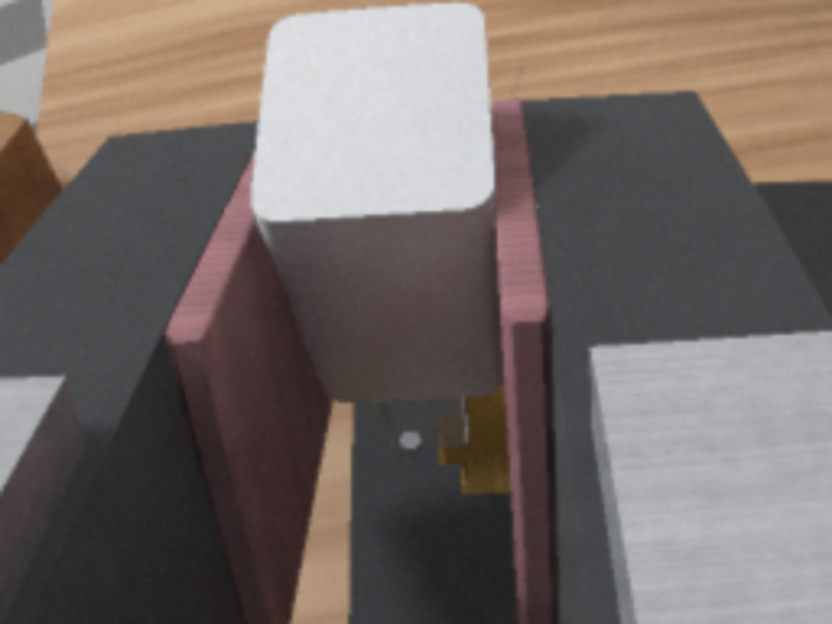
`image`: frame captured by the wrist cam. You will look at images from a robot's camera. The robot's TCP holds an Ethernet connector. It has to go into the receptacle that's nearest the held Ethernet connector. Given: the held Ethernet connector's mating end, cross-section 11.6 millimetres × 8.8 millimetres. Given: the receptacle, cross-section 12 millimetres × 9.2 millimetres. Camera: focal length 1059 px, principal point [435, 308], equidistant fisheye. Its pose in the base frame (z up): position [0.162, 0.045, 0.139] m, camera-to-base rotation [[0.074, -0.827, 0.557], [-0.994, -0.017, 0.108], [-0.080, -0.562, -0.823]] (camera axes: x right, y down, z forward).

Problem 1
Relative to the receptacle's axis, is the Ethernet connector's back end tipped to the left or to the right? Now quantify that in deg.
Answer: 0°
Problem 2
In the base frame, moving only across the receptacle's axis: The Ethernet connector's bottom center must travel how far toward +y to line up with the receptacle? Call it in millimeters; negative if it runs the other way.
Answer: -5.6
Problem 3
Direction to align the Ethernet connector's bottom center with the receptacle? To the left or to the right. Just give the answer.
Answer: Right
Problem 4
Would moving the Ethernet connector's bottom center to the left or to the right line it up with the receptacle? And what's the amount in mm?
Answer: 5.7 mm right
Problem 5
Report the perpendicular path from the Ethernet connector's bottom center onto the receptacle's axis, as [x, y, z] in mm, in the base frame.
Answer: [0.9, -5.6, 0.0]
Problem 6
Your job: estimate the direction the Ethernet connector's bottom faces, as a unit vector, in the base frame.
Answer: [0.07, 0.00, -1.00]
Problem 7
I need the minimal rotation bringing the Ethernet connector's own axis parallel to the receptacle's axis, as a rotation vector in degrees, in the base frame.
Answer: [0, 4, 0]
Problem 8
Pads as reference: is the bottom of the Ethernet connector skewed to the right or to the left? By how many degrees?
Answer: 0°
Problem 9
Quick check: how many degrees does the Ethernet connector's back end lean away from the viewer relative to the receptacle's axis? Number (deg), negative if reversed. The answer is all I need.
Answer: -4
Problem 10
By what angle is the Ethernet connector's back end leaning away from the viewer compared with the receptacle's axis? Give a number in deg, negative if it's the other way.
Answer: -4
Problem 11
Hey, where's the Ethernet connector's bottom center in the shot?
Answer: [429, 391]
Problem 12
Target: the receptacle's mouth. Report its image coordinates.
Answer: [495, 437]
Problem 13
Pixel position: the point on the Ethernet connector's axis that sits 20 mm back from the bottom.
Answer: [406, 273]
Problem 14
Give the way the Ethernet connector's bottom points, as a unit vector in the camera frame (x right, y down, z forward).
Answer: [0.08, 0.51, 0.86]
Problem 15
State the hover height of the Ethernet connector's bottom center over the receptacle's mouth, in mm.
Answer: 10.6
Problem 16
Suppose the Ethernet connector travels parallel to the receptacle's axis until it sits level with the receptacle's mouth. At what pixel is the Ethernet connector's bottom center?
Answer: [438, 444]
